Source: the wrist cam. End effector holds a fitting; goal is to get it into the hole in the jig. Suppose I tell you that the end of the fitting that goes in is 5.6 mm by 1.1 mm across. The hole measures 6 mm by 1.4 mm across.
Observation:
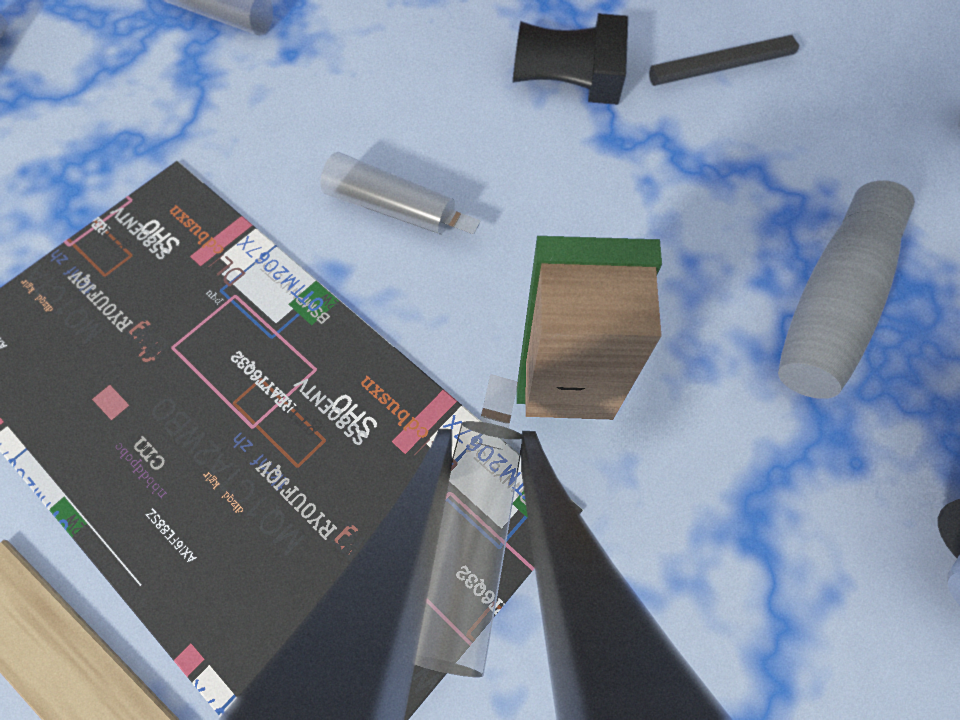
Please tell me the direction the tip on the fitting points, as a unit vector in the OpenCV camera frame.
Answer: [0.21, -0.93, 0.30]
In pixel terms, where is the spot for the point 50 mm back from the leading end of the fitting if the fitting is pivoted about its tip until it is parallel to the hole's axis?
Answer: (496, 668)
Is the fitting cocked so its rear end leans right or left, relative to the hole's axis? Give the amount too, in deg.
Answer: left, 11°
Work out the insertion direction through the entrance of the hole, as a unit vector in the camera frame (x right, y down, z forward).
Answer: [0.04, -0.91, 0.40]
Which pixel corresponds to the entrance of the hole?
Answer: (570, 388)
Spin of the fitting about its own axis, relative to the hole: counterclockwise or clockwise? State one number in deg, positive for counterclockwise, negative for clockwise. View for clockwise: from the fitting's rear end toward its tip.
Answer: -13
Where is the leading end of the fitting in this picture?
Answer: (503, 378)
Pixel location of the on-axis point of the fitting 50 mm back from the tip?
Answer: (443, 658)
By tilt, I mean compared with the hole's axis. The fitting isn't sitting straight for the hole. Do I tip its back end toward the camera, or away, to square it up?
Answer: Toward
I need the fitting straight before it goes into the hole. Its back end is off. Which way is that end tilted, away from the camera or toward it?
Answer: Away from the camera.
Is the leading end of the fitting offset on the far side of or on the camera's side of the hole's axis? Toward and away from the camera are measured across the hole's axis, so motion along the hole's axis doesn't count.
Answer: camera's side
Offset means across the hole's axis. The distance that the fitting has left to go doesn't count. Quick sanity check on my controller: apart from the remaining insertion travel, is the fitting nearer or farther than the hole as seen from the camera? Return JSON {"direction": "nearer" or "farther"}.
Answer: {"direction": "nearer"}
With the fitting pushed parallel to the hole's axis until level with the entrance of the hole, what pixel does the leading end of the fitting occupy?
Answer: (504, 365)
